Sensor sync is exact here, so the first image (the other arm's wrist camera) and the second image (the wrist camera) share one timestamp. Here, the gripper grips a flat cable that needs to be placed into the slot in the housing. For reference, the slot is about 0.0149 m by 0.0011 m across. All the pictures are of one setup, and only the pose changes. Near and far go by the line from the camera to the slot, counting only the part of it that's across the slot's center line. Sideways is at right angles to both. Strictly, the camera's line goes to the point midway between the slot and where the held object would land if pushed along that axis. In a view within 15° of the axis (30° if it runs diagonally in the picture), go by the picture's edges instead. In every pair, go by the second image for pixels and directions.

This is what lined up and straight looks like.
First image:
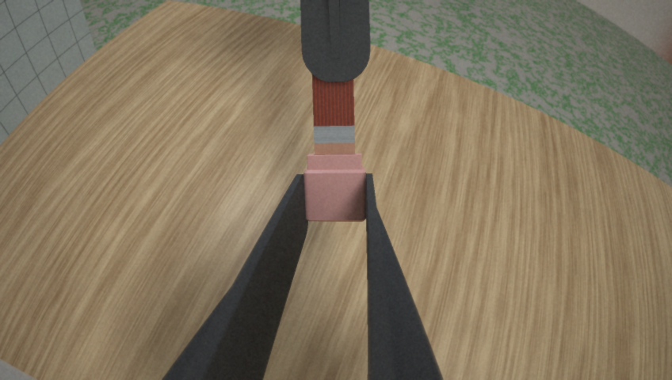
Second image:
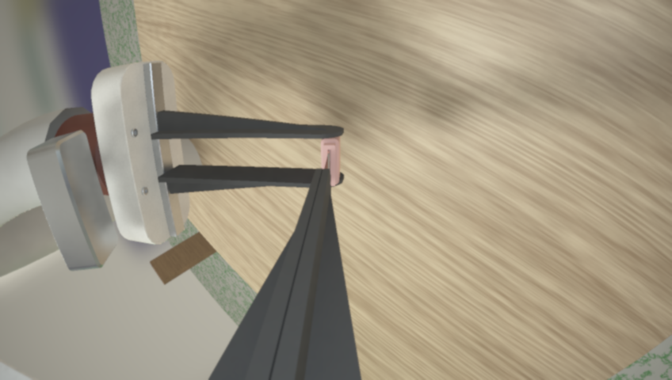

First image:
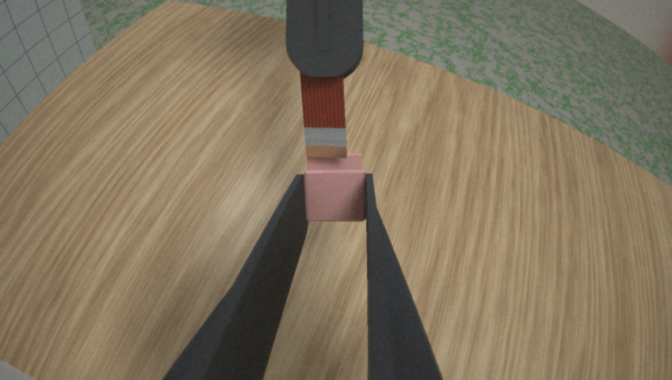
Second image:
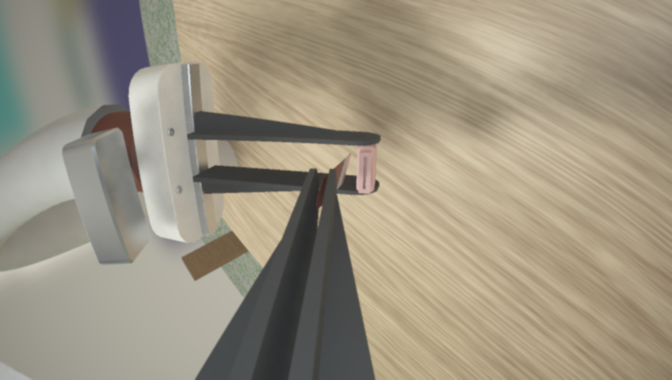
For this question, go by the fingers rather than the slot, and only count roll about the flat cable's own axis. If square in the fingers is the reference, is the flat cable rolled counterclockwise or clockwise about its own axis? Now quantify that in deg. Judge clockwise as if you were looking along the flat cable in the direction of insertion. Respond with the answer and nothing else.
clockwise, 15°
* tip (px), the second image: (346, 168)
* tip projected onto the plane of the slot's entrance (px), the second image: (346, 168)
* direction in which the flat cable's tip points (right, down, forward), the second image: [0.30, -0.33, 0.90]

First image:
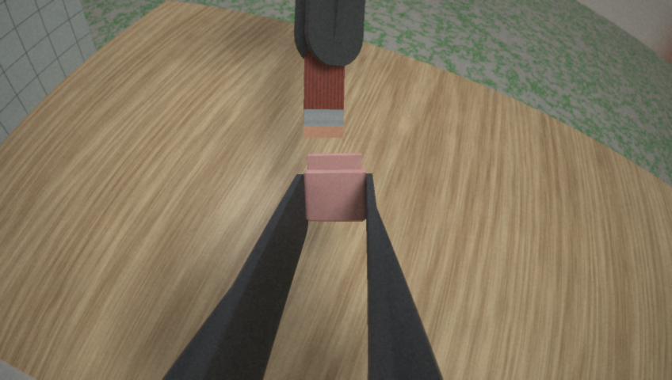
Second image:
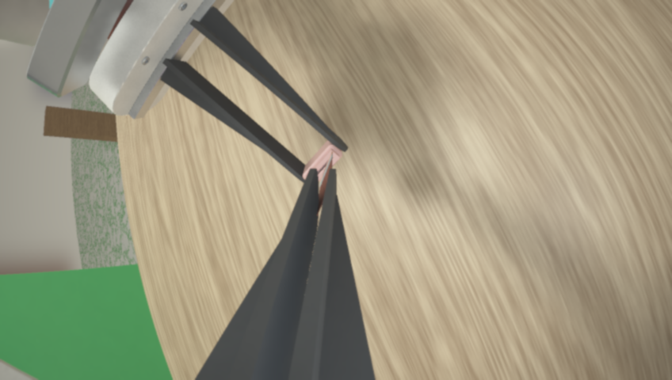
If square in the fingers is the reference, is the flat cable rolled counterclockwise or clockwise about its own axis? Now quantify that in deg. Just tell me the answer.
clockwise, 21°
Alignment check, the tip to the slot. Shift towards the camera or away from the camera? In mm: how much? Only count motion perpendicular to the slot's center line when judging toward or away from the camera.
away, 3.2 mm
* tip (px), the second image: (326, 165)
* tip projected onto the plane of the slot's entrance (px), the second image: (326, 162)
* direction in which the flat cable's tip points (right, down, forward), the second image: [0.00, -0.37, 0.93]

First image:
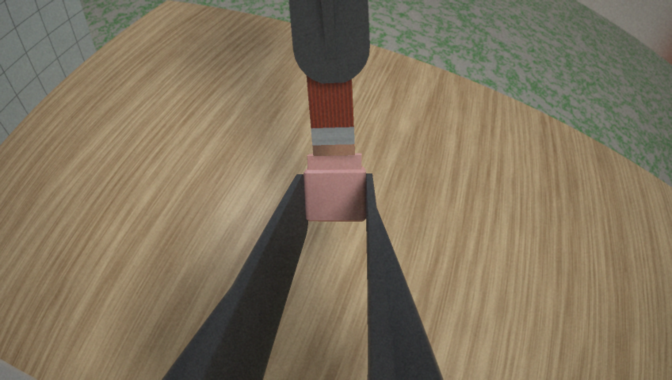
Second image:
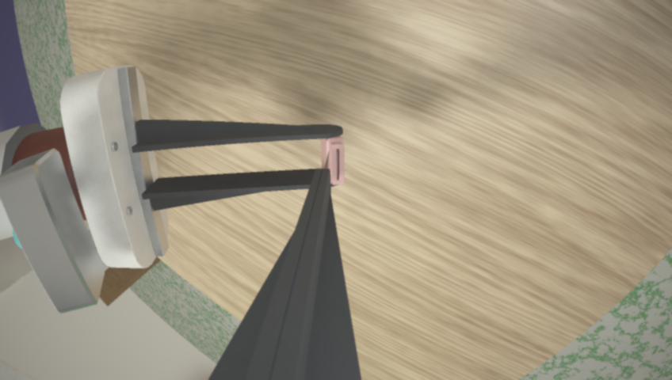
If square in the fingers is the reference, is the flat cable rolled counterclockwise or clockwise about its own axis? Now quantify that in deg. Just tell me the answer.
0°
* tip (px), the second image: (329, 166)
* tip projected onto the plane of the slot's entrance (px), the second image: (329, 165)
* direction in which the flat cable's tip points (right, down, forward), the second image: [0.05, -0.37, 0.93]
